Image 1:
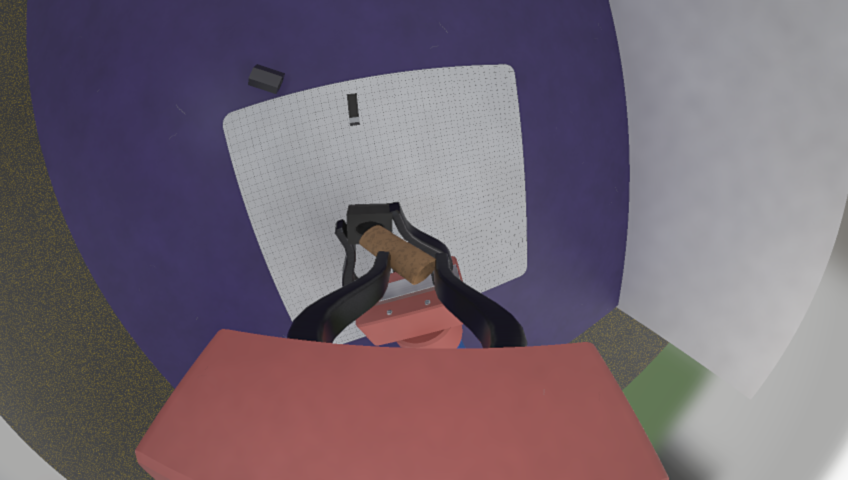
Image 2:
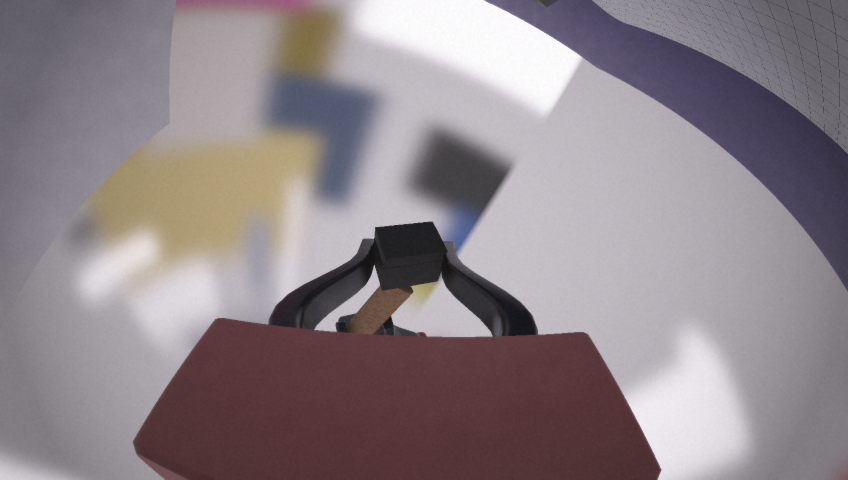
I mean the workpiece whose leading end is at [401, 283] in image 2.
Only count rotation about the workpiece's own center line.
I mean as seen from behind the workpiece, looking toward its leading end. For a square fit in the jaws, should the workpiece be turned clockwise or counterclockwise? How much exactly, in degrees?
27° clockwise

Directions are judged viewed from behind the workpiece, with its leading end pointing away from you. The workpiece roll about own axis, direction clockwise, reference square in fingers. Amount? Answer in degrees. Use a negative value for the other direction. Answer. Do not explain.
-27

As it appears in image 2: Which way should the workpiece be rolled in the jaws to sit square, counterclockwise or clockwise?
Counterclockwise

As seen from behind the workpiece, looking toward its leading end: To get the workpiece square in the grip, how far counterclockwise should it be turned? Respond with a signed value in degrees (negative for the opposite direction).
-27
